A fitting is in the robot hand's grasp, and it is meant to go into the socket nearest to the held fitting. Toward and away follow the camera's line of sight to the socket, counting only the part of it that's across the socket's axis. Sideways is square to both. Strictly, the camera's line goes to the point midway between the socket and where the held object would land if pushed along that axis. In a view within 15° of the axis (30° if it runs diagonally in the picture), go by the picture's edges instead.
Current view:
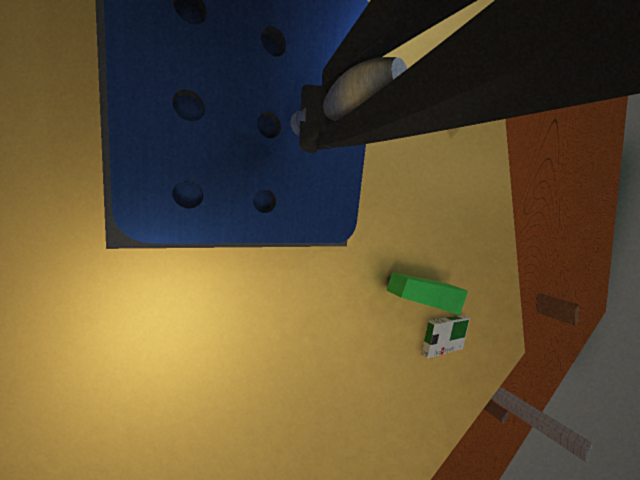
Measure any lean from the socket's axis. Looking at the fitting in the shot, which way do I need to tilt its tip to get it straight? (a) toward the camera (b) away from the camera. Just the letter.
b
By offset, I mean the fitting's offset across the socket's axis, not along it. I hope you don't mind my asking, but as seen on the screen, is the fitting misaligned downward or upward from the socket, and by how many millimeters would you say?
Downward, 6 mm
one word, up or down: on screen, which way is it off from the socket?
down
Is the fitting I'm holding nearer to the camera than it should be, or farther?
It's farther than it should be.
